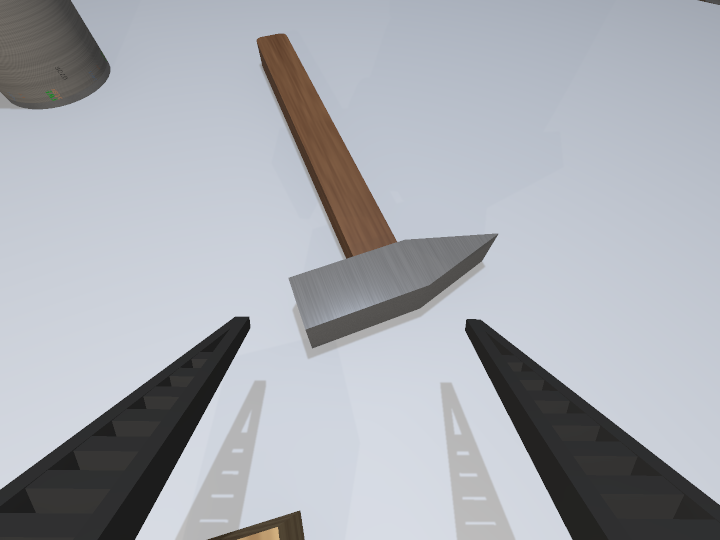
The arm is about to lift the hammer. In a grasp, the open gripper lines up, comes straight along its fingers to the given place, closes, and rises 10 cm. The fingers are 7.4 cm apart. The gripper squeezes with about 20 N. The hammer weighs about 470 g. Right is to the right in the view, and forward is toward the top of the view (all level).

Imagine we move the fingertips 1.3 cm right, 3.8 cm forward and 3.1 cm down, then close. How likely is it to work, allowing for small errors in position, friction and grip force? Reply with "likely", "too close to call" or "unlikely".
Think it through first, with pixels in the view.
Open fingertips: (307, 270) and (463, 272)
Their height above the table: 1.8 cm
Way in: a finger hits the hammer at (302, 286).
Answer: unlikely
